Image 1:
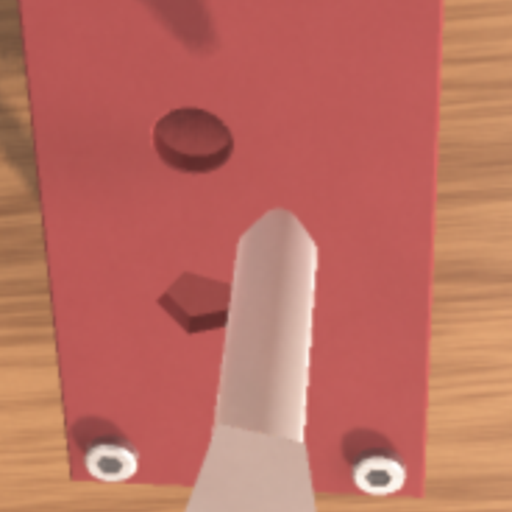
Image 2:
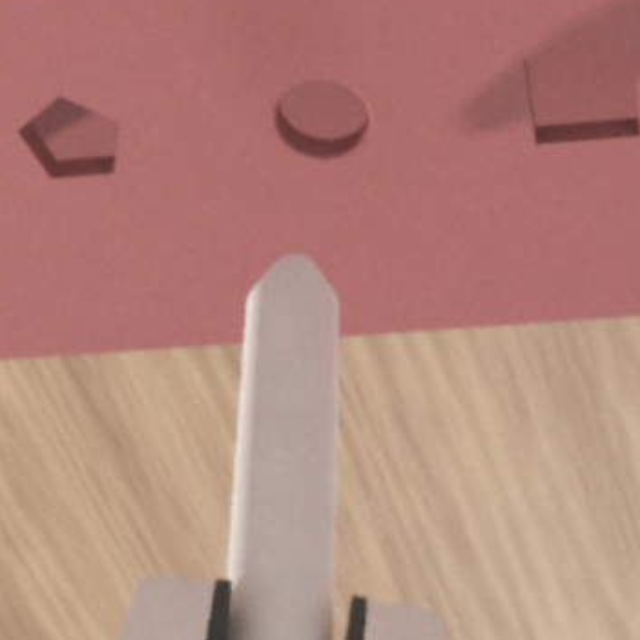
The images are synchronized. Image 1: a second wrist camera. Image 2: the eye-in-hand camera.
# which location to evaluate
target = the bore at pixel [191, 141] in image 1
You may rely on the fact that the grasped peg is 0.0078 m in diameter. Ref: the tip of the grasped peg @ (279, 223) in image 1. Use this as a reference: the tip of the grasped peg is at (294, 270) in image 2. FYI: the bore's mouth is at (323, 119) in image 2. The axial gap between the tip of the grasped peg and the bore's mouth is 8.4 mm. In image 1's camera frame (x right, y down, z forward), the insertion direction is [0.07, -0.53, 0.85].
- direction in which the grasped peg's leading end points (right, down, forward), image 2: [0.00, -0.53, 0.85]
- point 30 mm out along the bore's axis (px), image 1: (151, 349)
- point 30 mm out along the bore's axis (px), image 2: (289, 354)

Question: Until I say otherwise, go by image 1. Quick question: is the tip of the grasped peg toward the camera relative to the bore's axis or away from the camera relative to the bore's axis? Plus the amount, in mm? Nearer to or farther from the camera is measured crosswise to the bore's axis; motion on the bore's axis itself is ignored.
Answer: away, 2 mm

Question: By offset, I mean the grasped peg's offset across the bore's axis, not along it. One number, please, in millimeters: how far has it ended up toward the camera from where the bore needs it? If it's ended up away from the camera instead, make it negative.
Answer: -2 mm
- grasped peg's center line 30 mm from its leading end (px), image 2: (283, 534)
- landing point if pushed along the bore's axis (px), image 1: (285, 170)
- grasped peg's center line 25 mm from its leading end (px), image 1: (261, 396)
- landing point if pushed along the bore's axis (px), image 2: (303, 209)

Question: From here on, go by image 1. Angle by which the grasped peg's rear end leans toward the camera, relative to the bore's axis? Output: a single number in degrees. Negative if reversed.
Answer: 4
